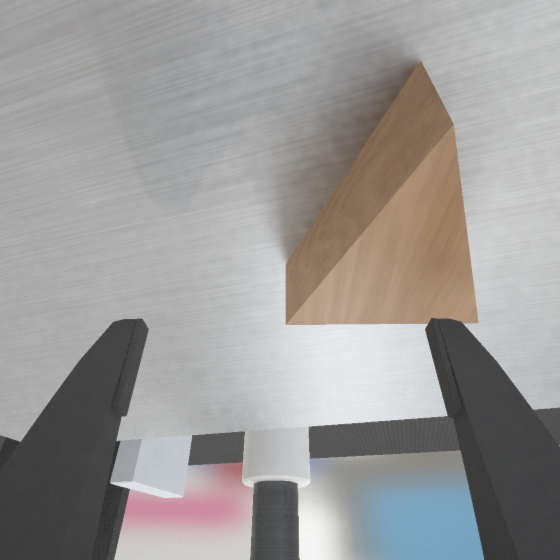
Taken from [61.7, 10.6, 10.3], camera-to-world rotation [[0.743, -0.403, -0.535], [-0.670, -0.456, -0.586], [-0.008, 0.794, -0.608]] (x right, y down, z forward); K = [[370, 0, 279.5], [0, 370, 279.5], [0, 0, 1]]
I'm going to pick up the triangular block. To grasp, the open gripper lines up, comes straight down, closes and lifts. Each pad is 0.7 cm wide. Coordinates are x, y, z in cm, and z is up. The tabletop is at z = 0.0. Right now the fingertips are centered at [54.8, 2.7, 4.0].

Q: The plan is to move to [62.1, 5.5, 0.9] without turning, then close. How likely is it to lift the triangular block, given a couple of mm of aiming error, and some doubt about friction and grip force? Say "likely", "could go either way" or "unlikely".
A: unlikely
